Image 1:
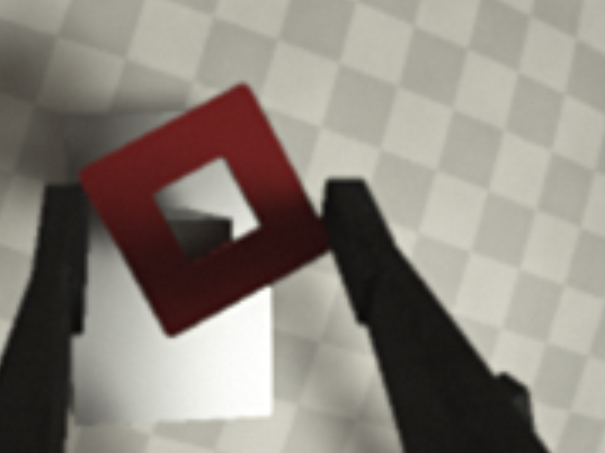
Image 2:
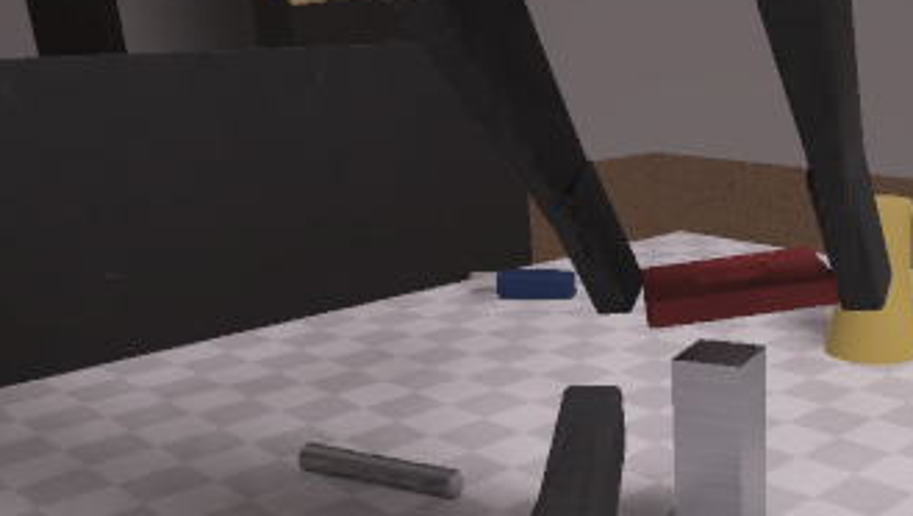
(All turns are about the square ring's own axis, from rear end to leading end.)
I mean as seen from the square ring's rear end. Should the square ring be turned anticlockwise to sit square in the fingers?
no
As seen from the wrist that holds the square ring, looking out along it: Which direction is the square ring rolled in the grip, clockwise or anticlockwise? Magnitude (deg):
anticlockwise, 27°
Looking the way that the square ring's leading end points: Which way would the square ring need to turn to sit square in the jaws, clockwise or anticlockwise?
clockwise
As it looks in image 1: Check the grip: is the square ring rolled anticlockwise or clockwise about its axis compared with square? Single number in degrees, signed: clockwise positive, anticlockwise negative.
-27
